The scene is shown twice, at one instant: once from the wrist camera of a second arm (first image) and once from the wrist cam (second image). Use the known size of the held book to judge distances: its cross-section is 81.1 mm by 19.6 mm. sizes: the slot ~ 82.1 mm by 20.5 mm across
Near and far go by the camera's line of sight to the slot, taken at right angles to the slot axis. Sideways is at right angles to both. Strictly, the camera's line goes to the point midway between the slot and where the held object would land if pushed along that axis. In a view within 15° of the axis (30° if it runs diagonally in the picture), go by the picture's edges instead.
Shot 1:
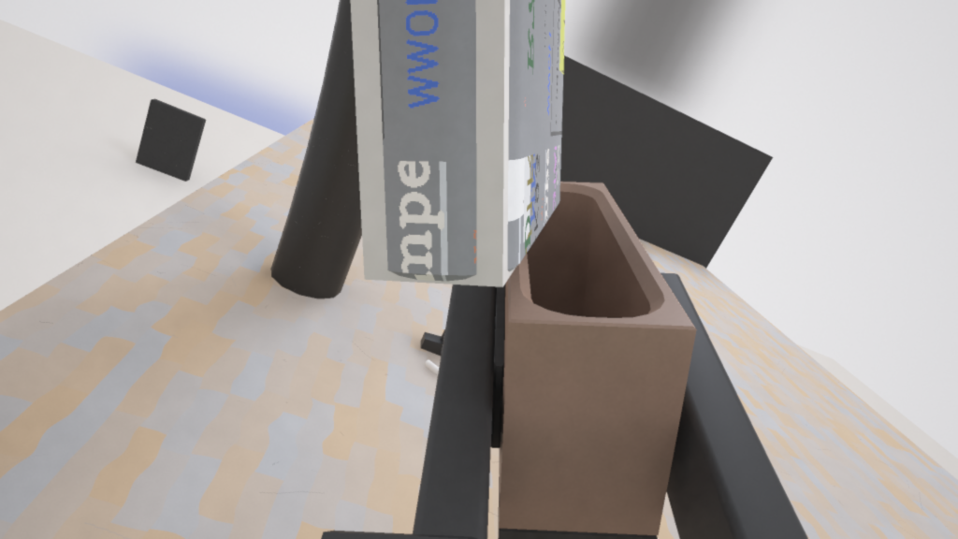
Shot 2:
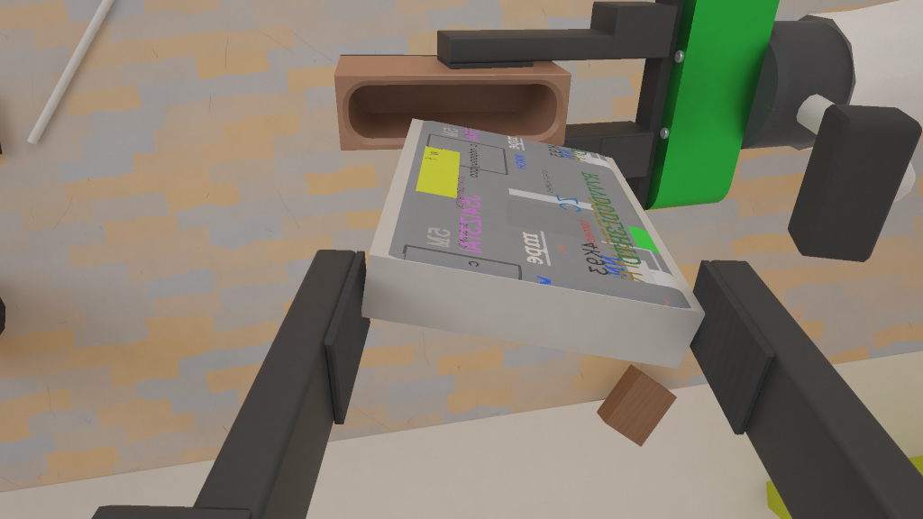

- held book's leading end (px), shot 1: x=492, y=229
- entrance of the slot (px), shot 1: x=571, y=229
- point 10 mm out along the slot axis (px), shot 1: x=575, y=186
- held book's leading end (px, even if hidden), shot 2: x=510, y=159
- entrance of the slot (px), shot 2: x=455, y=112
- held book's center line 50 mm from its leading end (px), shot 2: x=518, y=215
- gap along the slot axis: 7 mm
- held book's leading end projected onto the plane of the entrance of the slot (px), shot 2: x=506, y=154
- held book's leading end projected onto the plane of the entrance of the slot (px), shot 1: x=491, y=261

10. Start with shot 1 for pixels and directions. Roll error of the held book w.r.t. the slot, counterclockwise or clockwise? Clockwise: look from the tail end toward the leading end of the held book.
clockwise

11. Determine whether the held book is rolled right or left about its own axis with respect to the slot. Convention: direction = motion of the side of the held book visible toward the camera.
left

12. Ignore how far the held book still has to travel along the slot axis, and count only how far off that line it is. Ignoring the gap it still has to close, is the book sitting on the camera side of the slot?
Yes

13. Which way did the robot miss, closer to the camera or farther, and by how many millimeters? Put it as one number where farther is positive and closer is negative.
-22 mm

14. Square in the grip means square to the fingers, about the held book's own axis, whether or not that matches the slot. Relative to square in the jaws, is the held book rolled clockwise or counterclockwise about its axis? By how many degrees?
clockwise, 9.9°

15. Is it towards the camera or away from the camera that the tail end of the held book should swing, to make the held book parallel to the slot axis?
towards

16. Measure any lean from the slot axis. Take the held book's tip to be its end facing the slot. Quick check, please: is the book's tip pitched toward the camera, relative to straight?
Yes

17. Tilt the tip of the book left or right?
Left

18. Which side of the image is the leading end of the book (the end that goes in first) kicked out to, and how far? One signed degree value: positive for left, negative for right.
-2.4°
